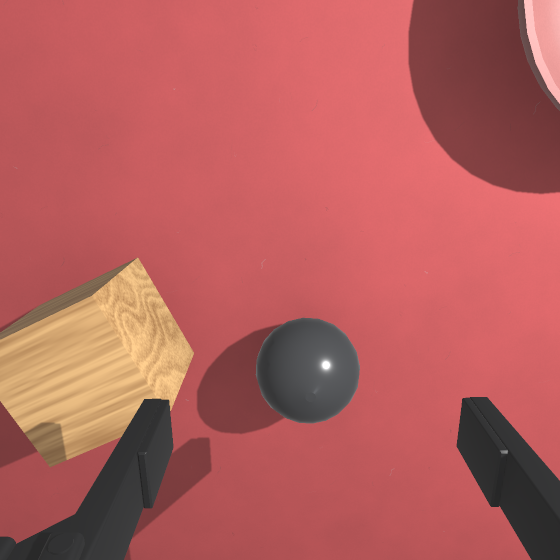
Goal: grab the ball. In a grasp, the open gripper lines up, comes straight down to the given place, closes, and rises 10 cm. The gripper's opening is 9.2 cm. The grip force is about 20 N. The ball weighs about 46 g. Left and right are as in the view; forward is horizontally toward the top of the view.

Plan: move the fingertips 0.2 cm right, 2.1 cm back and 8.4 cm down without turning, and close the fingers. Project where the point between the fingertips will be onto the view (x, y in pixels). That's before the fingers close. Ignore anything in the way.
[307, 359]

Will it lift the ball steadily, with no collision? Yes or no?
Yes

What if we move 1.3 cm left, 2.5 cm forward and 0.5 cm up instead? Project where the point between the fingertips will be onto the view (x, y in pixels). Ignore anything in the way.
[275, 358]

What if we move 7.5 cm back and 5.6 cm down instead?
[303, 487]
